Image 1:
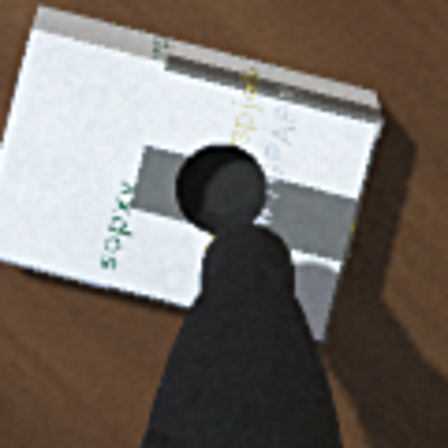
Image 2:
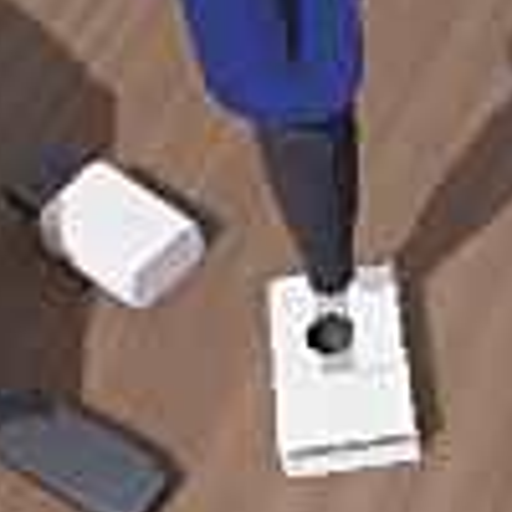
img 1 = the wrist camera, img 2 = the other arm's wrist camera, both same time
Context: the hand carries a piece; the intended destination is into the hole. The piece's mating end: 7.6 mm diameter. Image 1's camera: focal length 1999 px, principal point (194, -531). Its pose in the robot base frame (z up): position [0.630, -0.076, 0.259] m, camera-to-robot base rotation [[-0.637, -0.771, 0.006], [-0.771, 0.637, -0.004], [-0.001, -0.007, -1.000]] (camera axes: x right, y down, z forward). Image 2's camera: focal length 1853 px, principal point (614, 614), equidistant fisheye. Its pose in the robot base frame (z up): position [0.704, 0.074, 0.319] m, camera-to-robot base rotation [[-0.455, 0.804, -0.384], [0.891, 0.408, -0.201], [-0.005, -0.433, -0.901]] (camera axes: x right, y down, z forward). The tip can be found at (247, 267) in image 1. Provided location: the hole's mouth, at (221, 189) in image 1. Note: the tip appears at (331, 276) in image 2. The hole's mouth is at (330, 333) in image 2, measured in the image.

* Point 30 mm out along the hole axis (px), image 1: (226, 336)
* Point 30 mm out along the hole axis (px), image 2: (301, 214)
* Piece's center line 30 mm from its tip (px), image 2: (310, 151)
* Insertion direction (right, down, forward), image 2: [0.01, 0.43, 0.90]
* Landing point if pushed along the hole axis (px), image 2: (341, 318)
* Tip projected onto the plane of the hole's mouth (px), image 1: (244, 217)

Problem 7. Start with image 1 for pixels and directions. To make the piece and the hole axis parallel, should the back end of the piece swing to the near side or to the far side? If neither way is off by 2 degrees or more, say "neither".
neither

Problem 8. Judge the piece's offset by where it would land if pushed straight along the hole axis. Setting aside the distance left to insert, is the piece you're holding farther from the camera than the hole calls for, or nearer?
Farther

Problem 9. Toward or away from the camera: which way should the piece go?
Toward the camera

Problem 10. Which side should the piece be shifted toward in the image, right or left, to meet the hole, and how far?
Left, 2 mm

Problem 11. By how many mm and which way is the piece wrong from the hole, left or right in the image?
2 mm right

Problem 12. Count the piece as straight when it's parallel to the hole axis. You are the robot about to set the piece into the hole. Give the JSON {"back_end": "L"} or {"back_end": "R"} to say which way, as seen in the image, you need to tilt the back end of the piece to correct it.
{"back_end": "R"}

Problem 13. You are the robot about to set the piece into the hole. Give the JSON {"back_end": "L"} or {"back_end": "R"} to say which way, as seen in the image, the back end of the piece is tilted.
{"back_end": "L"}

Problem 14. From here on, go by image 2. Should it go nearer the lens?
Yes
